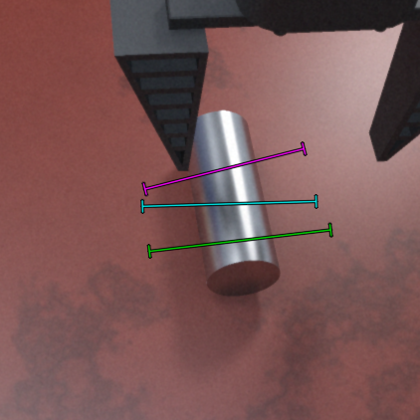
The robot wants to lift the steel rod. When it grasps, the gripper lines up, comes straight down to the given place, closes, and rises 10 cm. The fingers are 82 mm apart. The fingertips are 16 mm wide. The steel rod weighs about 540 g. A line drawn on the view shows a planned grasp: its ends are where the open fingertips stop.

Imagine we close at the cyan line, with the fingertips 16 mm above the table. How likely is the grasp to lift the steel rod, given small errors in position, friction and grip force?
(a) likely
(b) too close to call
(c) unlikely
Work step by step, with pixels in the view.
Open fingertips: [142, 206] and [316, 201]
Way in: clear.
The fingers overlap it by 17 mm from their tips.
Width at the pads: 32 mm
Once gripped, the pads press on it head-on.
Weight: about 540 g
Center of mass: [228, 201], 1 mm horizontally from the middle of where it's gripped
The pads can hold that.
Answer: a
